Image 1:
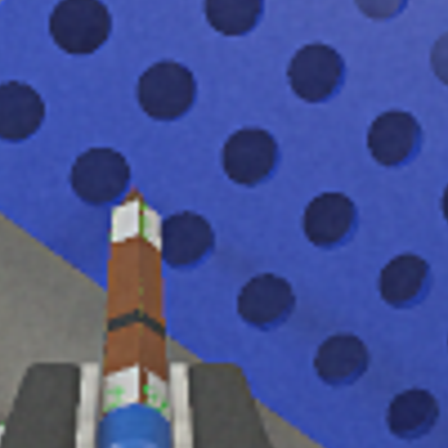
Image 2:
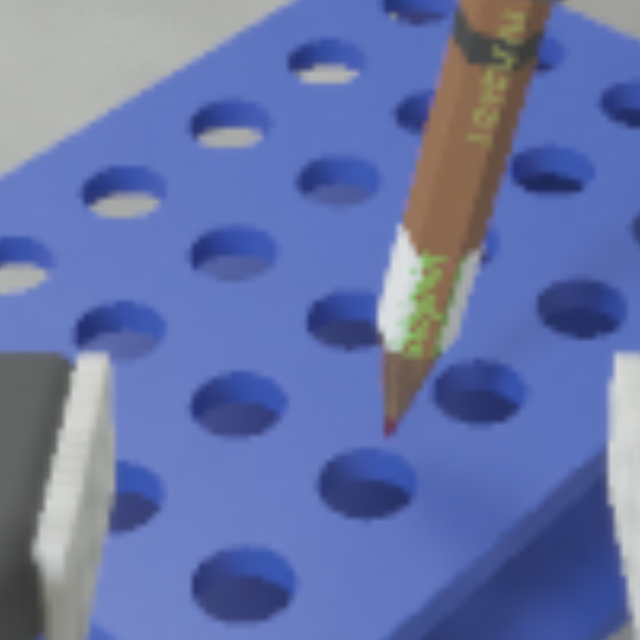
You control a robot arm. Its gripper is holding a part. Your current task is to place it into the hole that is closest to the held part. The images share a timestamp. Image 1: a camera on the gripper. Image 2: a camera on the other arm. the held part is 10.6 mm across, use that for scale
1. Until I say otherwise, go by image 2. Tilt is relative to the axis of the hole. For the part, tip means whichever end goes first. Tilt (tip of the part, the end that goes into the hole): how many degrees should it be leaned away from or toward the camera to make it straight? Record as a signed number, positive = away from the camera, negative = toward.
-5°
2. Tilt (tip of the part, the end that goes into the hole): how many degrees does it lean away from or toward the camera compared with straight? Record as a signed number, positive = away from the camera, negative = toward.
5°
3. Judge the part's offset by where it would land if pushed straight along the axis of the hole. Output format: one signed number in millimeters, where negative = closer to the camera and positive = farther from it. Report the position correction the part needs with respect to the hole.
-7.1
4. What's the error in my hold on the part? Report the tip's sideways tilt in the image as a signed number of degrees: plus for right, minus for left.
-11°
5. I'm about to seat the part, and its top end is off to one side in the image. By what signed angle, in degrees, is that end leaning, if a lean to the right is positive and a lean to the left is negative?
11°
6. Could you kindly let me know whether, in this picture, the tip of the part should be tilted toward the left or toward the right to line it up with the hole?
The tip should be tilted toward the right.
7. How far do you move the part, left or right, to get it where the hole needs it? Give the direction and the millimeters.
2.8 mm left
